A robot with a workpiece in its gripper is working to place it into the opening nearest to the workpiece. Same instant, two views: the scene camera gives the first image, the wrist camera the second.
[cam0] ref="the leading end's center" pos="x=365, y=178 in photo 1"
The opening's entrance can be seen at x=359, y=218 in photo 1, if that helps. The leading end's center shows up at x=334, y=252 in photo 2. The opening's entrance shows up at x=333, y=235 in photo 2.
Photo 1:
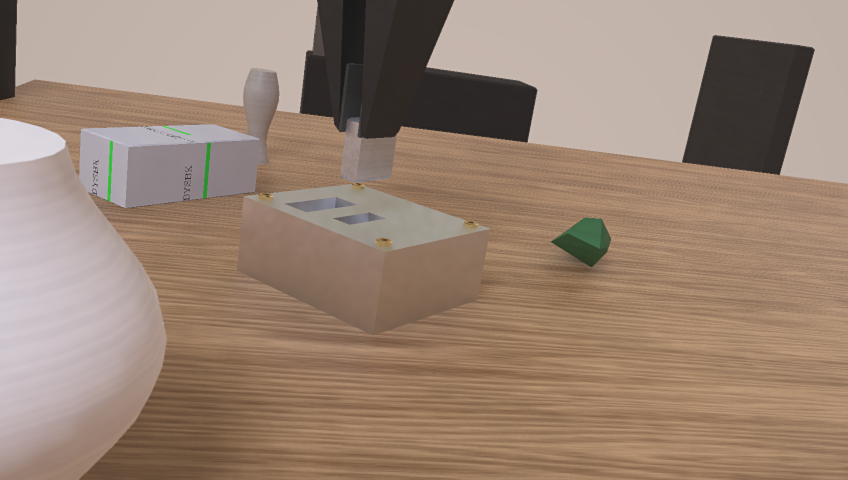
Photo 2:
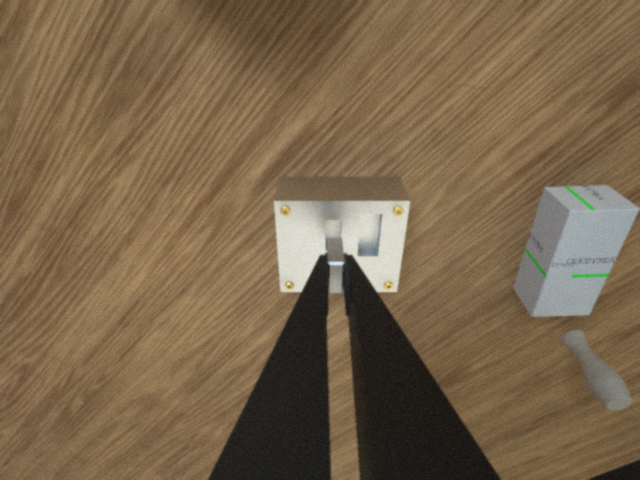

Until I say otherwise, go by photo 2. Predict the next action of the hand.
It's lined up and straight, so slide it straight in.
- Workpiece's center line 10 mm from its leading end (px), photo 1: x=369, y=150
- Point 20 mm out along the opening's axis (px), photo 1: x=367, y=163
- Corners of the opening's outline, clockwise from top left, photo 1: x=332, y=218, x=369, y=212, x=386, y=218, x=349, y=224
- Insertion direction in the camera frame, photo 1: [-0.15, 0.95, 0.27]
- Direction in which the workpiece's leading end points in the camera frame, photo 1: [-0.15, 0.95, 0.27]
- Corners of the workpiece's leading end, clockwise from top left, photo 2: x=329, y=238, x=340, y=238, x=339, y=265, x=328, y=265
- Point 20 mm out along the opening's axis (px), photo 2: x=334, y=258
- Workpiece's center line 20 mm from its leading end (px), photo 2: x=335, y=277
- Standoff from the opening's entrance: 14.5 mm
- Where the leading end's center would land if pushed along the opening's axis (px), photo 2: x=333, y=236
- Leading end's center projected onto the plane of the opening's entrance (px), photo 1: x=360, y=218
